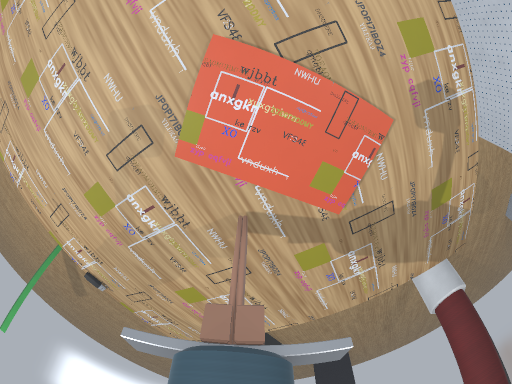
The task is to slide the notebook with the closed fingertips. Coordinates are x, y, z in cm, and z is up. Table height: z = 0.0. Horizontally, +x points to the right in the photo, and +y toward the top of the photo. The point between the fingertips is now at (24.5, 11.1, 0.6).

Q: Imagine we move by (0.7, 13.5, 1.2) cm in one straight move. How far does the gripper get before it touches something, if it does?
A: About 3.3 cm

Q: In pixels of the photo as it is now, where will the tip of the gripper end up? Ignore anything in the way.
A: (250, 36)

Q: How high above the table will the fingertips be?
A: 1.8 cm

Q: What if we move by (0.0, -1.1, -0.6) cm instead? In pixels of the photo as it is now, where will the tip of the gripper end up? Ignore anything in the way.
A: (244, 232)

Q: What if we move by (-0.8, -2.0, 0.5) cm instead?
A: (234, 248)
